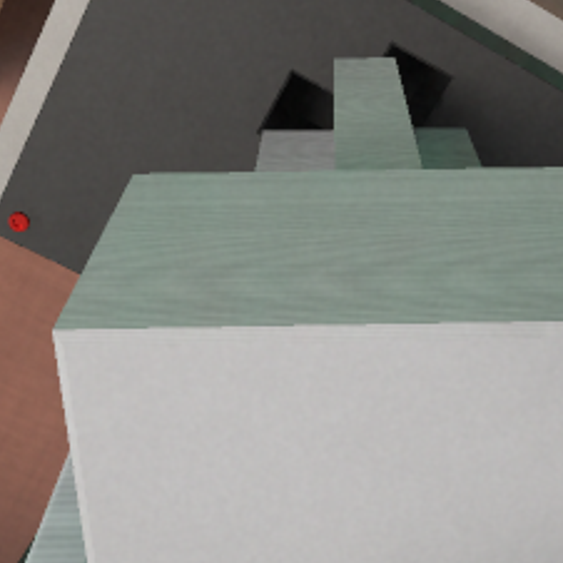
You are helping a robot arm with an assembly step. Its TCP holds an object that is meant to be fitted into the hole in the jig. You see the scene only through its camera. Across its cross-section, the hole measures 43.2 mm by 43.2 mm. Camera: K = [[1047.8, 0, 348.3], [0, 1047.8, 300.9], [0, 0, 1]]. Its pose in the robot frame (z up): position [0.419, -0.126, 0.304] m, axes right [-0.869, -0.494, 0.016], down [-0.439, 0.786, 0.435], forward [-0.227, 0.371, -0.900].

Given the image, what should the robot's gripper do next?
Twist the object 30 degrees clockwise, as seen from its rear end. Move the object 0.9 mm right. Then push it straight in.

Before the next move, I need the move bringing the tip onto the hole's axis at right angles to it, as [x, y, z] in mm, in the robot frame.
[-0.4, -1.0, 0.0]
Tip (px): (364, 158)
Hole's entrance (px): (368, 153)
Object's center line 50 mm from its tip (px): (373, 253)
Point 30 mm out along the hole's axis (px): (374, 204)
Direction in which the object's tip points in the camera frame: [-0.02, -0.43, 0.90]
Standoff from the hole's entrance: 1.4 mm
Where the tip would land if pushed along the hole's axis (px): (364, 156)
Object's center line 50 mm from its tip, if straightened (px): (373, 253)
